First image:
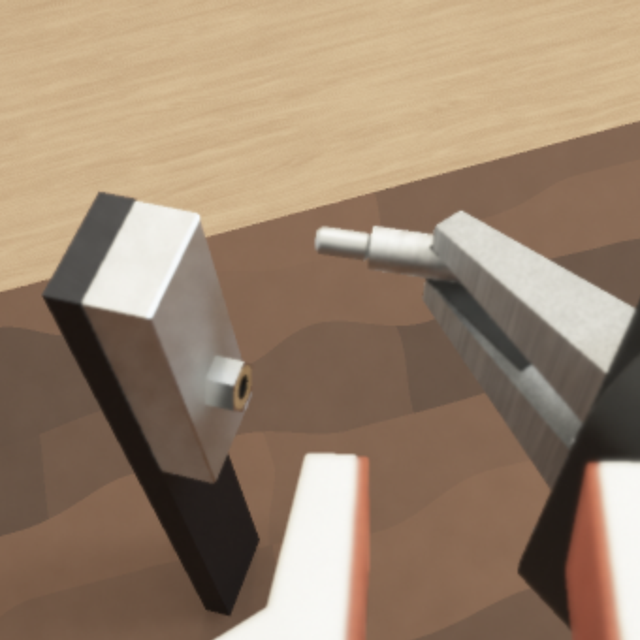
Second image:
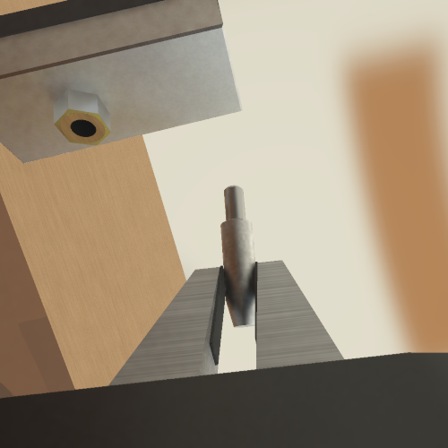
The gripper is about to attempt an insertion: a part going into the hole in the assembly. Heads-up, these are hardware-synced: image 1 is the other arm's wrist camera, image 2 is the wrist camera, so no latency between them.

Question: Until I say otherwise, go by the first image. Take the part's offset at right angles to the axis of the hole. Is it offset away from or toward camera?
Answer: Toward
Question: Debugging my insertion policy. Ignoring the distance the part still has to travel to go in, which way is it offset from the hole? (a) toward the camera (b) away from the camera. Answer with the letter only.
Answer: a
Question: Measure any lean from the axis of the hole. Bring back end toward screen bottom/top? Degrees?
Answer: Toward screen bottom, 4°
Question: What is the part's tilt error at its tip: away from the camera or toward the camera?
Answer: The tip is off by 12° toward the camera.
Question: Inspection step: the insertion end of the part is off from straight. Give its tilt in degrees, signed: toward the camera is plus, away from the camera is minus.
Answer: 12°
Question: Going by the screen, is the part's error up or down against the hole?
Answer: The error is up on the screen.
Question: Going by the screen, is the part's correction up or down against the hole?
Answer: The correction is down on the screen.
